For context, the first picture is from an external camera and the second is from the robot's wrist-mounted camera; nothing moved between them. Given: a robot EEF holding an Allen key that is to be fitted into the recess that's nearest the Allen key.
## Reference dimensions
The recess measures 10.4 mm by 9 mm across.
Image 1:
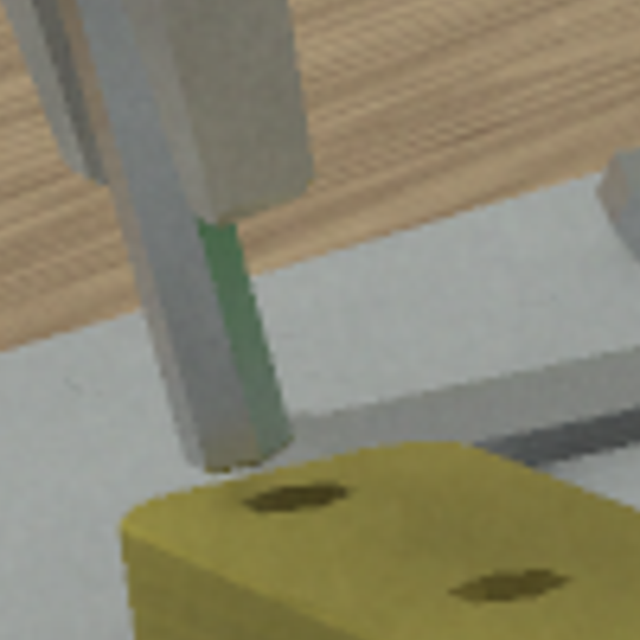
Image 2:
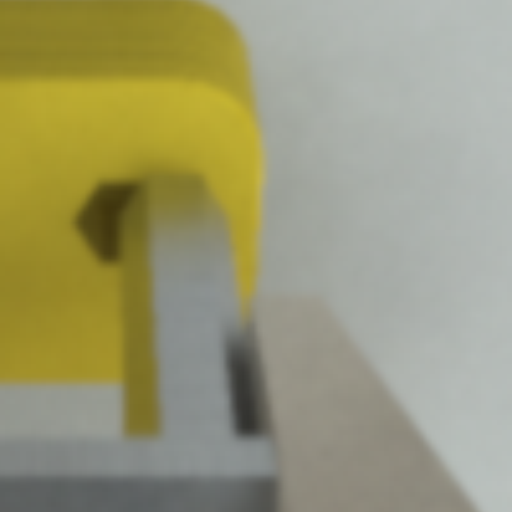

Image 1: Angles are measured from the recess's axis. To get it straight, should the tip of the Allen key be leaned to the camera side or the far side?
Lean it 3° to the camera side.

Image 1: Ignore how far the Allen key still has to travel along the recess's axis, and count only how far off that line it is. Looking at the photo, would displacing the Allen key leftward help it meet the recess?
No

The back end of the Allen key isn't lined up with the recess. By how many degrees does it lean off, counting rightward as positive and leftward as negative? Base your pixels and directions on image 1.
-7°

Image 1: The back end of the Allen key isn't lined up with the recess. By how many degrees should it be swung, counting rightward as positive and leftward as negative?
+7°

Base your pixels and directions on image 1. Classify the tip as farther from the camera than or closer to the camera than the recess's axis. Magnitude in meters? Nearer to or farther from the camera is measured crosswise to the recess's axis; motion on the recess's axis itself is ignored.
0.0027 m farther

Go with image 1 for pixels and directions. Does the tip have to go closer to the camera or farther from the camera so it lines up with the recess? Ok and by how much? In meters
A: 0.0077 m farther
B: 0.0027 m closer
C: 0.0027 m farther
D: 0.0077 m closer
B

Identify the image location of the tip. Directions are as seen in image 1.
(241, 457)

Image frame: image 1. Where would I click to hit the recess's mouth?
(297, 498)

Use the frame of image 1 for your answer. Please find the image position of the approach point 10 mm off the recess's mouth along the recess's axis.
(282, 386)

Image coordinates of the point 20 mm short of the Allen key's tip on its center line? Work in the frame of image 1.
(182, 242)

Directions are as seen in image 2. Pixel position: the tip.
(173, 214)

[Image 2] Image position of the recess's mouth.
(127, 222)

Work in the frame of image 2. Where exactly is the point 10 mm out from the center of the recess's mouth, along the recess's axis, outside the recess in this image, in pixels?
(128, 280)

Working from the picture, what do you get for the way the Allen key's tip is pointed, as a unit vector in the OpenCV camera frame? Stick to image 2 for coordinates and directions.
[0.00, -0.44, 0.90]

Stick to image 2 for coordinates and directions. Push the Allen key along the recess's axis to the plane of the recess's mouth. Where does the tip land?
(171, 194)

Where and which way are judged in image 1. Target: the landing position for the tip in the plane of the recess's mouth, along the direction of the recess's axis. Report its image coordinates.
(246, 497)

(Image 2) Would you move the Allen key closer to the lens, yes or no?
No

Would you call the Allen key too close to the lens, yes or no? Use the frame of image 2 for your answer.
Yes
